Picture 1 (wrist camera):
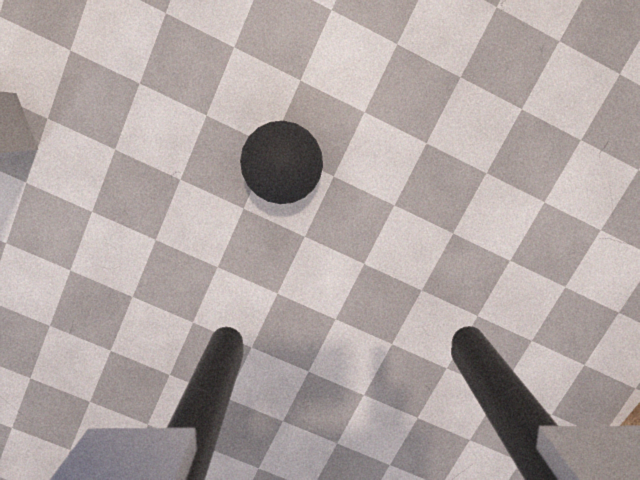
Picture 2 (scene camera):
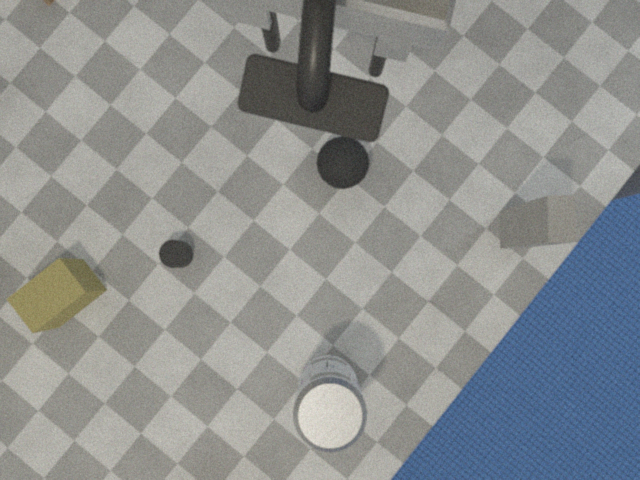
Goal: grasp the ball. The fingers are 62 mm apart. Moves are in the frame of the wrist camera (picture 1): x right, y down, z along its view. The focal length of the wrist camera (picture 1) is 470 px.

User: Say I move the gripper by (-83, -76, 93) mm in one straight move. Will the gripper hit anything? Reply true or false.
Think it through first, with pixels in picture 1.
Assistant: Path of the gripper's tip: (347, 344) to (170, 150)
Height above the table: 164 mm to 56 mm
Nothing is in the way.
Answer: false

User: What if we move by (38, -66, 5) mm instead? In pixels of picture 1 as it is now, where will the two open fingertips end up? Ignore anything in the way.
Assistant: (368, 130) and (566, 130)

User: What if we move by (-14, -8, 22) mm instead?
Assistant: (213, 307) and (391, 307)

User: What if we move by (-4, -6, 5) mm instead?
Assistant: (235, 323) and (434, 323)

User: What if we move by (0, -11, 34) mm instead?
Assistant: (258, 295) and (424, 294)
